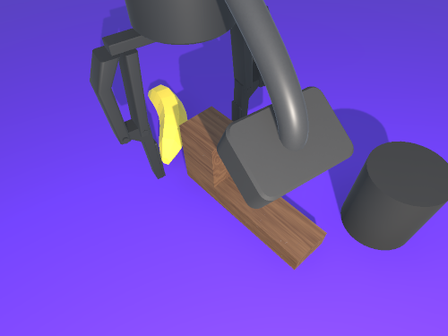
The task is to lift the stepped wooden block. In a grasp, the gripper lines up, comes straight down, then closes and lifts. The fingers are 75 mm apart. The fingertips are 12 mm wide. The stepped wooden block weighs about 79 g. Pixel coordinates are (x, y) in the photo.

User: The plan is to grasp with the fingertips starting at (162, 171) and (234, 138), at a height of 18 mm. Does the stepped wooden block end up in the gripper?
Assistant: Yes
